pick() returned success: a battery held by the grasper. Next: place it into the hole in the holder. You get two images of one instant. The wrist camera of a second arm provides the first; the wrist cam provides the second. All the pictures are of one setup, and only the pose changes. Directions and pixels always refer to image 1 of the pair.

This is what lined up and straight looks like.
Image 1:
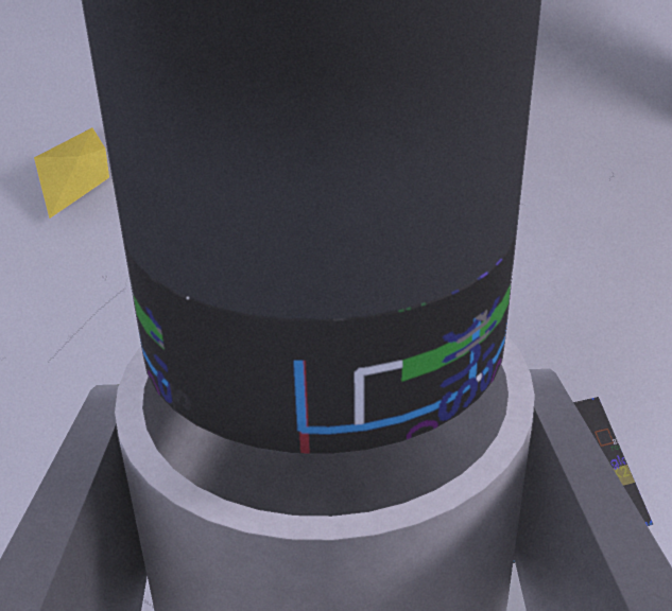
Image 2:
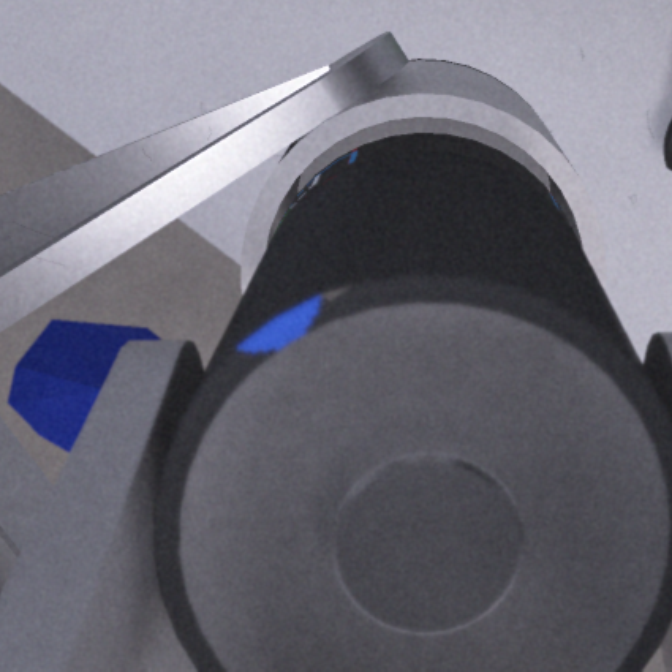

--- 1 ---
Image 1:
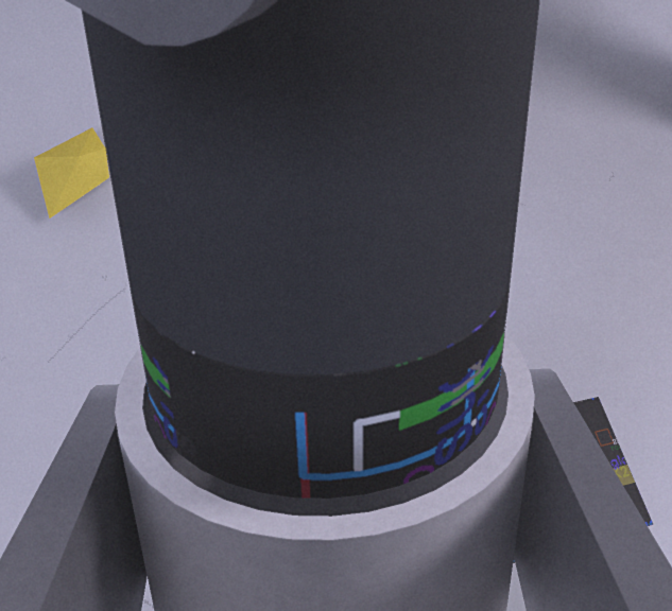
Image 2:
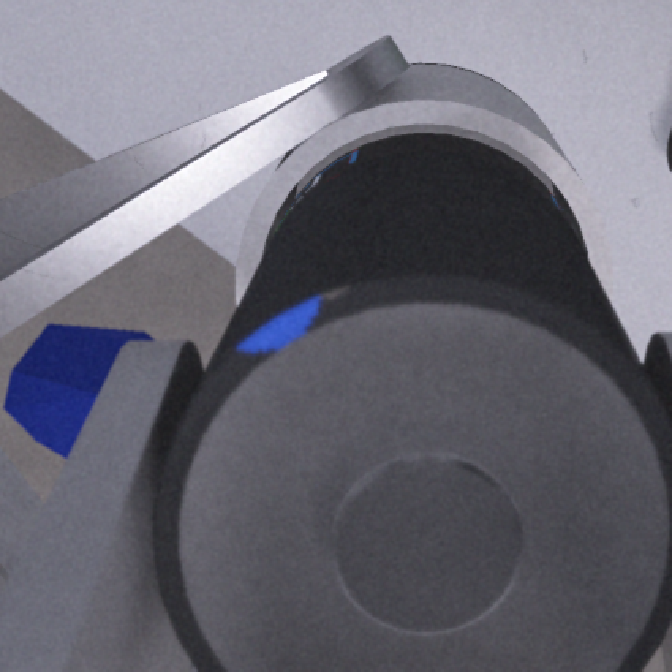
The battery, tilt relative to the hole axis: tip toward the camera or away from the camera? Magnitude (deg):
0°

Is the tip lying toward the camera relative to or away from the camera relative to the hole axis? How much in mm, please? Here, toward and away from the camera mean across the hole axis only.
0 mm

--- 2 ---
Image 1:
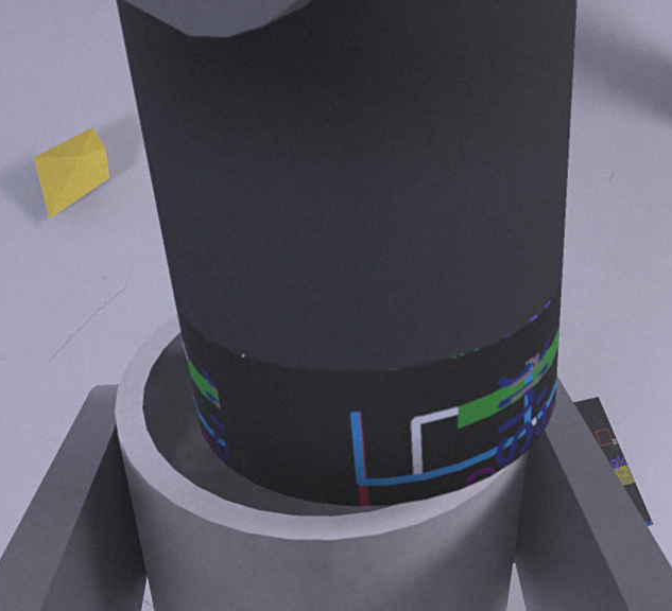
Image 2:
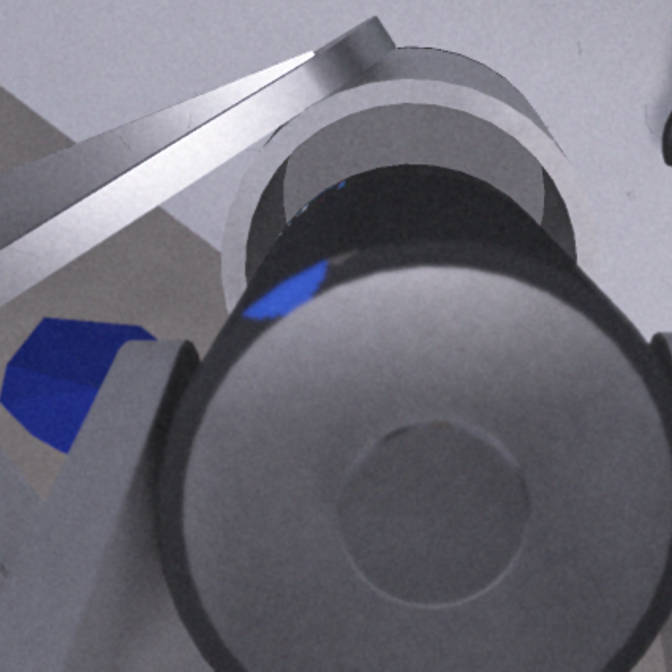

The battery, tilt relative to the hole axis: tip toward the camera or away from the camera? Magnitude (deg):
toward, 4°

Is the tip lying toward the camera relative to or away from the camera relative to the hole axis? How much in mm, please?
toward, 3 mm
